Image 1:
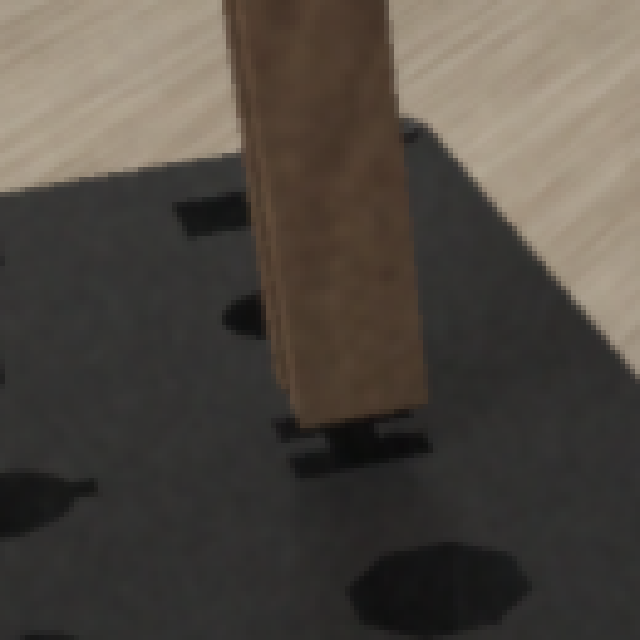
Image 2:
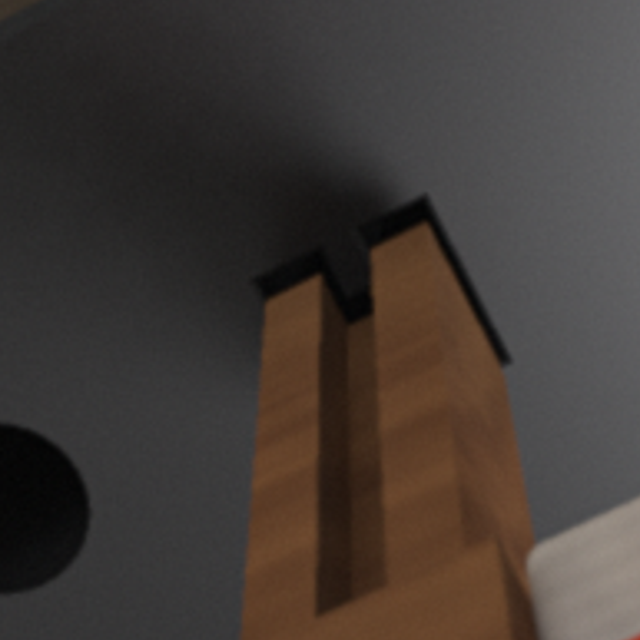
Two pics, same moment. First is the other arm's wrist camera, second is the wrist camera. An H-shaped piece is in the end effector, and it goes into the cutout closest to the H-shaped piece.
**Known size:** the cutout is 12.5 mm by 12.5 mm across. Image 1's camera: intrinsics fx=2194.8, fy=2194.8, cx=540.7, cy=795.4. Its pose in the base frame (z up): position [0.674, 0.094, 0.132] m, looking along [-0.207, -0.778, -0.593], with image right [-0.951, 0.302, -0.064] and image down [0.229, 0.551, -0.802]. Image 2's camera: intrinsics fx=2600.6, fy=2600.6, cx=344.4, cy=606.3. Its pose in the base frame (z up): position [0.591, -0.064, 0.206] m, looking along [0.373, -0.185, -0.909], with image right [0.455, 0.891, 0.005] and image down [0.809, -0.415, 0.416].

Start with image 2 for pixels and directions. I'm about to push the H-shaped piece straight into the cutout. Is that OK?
Yes. It's lined up and straight, so push it straight in.
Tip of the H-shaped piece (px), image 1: x=351, y=394
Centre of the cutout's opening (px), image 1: x=352, y=434
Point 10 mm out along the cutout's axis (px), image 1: x=339, y=333
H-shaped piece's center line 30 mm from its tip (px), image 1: x=310, y=62
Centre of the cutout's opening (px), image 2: x=381, y=321
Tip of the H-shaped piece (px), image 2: x=386, y=336
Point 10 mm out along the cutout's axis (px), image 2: x=384, y=371
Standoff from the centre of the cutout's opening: 4.1 mm
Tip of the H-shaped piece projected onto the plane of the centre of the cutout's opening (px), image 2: x=384, y=316
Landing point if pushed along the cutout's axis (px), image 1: x=356, y=435
